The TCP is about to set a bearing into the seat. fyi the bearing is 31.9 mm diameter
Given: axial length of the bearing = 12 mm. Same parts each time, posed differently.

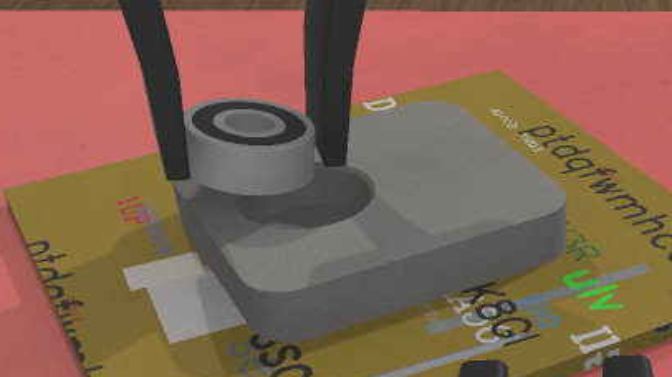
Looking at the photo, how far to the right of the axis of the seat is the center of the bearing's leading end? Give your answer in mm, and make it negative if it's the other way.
-12.6
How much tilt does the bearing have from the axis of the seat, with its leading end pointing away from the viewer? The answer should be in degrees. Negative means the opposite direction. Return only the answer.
-1.5

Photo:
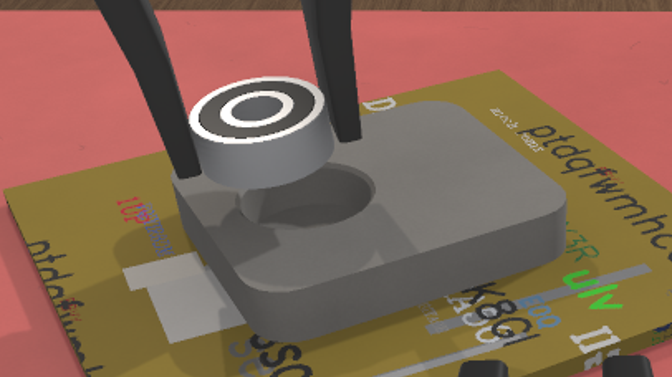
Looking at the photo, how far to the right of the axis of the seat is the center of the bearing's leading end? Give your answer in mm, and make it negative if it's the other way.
-7.2
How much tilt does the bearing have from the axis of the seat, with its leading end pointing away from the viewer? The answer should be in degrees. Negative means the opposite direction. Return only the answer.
3.3

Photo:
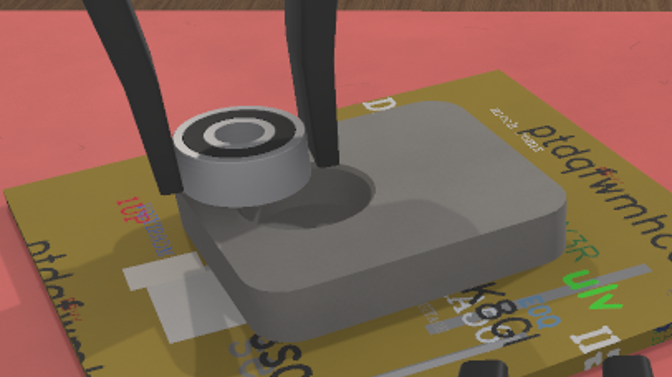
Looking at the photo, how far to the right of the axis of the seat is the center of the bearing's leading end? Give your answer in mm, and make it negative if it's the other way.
-13.5
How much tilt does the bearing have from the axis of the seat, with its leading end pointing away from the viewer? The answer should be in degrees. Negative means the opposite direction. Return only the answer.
0.0

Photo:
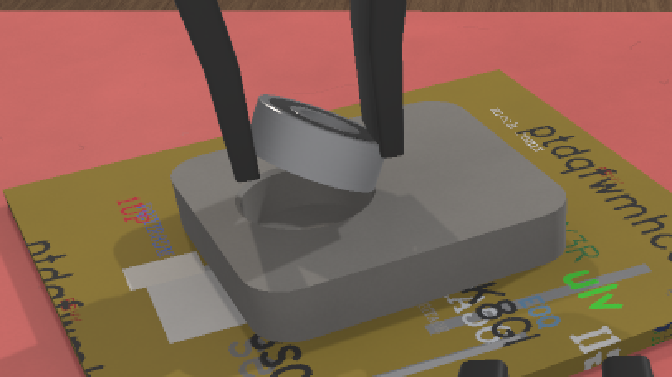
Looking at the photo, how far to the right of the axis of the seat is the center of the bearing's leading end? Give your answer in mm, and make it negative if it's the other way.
2.2
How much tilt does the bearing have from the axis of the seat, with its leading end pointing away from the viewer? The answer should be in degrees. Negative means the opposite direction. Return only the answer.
-14.6

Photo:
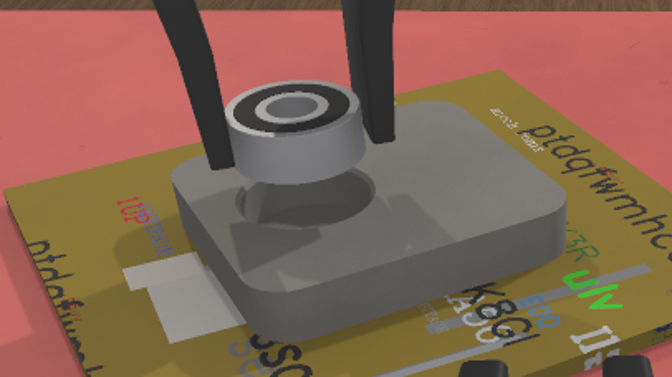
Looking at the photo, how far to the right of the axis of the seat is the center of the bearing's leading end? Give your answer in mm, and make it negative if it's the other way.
0.0
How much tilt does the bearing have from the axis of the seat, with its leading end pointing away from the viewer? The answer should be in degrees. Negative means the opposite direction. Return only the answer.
0.0

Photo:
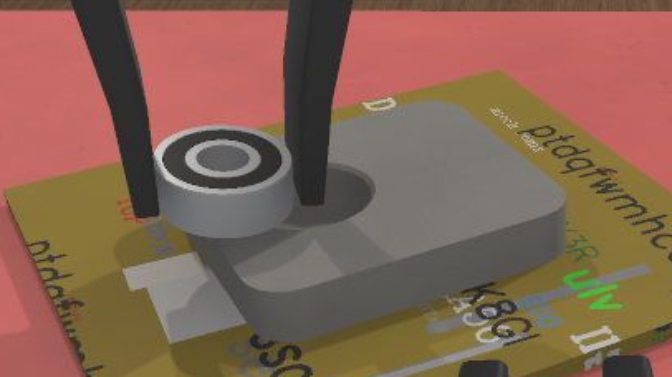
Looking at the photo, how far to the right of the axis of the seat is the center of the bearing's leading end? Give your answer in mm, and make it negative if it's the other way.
-19.1
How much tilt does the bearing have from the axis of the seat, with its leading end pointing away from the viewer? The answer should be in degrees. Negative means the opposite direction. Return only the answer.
4.6

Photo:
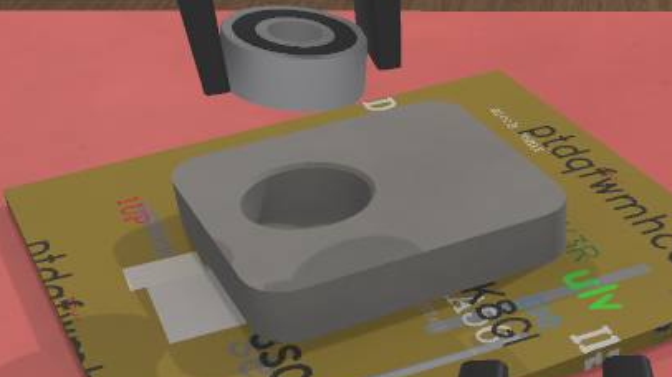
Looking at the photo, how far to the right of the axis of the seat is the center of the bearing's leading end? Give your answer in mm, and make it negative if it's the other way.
1.4

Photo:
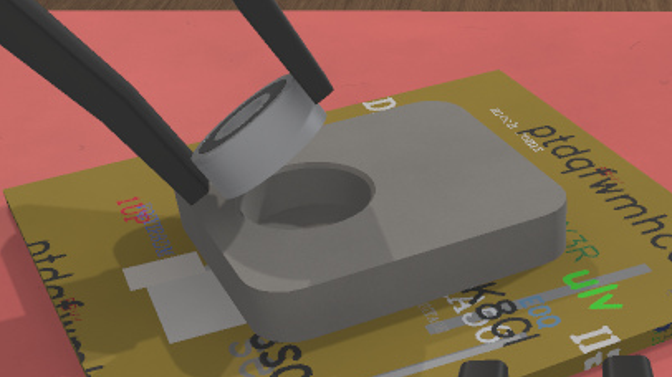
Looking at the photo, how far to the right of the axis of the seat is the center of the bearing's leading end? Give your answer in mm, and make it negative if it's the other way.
-5.7
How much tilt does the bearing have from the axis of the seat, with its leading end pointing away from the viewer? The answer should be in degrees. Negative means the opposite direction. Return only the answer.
-12.5
